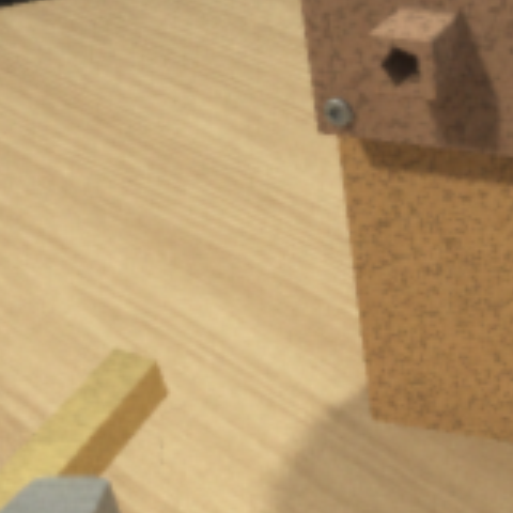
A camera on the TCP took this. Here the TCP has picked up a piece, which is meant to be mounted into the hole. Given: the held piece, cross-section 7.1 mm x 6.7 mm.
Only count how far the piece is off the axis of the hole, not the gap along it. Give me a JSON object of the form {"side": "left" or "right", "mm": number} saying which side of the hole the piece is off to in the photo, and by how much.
{"side": "right", "mm": 1.2}

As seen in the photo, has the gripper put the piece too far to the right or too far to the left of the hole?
It has put it too far to the right.

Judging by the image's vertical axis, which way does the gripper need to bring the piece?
Up

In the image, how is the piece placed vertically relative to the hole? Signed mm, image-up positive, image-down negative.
-4.1 mm
